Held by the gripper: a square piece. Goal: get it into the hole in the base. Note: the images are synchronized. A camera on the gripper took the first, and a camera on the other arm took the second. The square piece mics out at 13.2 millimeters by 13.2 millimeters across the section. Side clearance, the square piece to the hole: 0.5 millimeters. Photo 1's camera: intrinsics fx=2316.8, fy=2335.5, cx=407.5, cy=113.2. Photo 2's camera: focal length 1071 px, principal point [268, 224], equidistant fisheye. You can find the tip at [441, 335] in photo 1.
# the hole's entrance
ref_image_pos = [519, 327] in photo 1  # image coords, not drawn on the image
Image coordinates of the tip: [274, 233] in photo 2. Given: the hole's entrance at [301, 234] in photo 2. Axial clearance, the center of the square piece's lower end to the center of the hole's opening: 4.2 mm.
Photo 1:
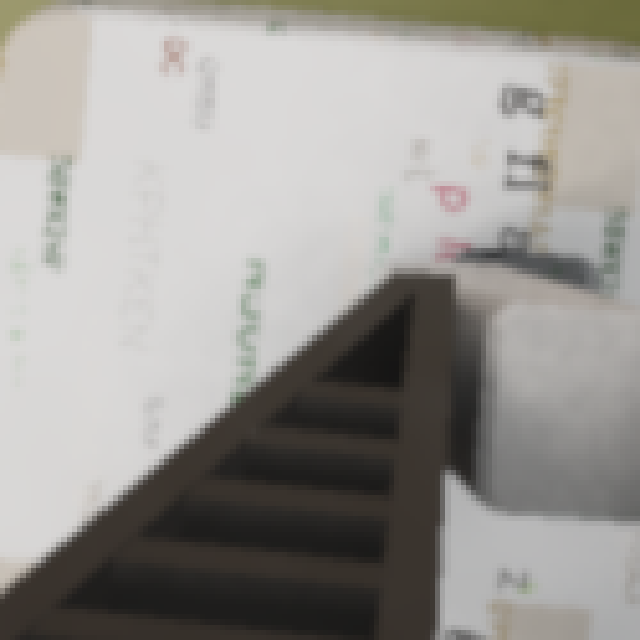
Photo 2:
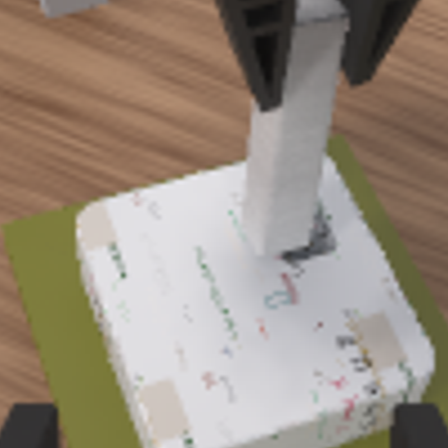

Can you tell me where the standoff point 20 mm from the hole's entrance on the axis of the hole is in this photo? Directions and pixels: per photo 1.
[540, 376]
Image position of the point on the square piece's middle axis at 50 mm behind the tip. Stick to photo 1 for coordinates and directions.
[544, 392]
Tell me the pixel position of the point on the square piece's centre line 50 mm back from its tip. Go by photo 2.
[299, 59]
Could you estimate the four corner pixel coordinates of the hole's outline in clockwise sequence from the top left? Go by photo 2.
[262, 218], [317, 203], [340, 249], [285, 265]
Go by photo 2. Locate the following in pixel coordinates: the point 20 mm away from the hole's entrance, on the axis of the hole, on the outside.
[310, 182]
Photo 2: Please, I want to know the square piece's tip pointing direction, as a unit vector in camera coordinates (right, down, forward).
[-0.09, 0.70, 0.71]
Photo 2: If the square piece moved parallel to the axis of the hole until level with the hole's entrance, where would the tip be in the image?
[273, 244]
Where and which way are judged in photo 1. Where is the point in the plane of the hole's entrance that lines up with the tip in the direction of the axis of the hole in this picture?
[439, 325]
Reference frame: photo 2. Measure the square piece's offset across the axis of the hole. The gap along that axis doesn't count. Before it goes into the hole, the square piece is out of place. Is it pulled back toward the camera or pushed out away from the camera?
Pulled back
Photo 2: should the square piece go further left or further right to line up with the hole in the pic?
further right
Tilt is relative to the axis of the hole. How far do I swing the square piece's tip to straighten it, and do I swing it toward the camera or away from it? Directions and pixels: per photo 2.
9.0°, away from the camera
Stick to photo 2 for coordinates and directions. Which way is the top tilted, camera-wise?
Away from the camera.
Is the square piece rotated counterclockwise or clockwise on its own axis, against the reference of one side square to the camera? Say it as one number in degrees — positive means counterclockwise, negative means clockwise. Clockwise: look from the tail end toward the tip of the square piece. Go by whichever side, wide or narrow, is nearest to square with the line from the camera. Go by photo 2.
28.5
